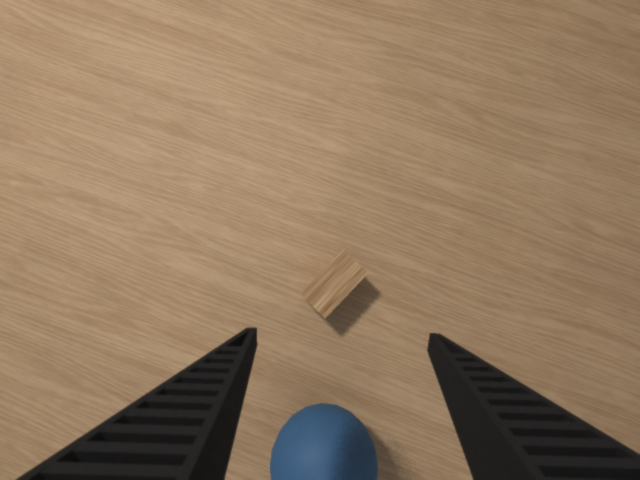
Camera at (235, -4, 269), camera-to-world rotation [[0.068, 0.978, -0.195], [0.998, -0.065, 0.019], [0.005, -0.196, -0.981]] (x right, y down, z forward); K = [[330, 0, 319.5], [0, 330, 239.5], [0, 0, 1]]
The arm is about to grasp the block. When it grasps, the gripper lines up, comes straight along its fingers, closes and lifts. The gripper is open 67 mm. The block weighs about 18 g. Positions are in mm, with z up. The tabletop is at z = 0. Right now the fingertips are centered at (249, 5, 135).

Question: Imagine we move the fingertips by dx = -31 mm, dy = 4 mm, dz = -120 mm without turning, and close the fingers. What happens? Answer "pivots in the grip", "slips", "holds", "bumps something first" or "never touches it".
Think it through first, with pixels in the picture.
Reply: Open fingertips: (289, 279) and (377, 282)
Their height above the table: 16 mm
Way in: clear.
The fingers overlap it by 14 mm from their tips.
Width at the pads: 46 mm
Once gripped, the pads press on it head-on.
Weight: about 18 g
Center of mass: (333, 284)
The pads can hold that.
Answer: holds

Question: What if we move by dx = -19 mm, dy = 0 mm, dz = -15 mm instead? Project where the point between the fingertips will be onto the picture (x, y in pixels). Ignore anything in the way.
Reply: (336, 291)

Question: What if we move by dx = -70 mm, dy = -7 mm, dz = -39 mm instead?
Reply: (314, 200)

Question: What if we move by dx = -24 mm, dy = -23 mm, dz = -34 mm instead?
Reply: (289, 287)

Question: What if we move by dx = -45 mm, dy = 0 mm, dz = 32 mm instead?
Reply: (338, 205)

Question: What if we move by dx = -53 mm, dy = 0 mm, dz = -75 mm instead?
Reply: (327, 242)

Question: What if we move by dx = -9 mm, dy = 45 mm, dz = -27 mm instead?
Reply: (430, 306)

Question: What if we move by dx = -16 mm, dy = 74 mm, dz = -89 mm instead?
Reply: (440, 293)

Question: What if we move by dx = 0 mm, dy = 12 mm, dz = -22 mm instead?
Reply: (365, 333)
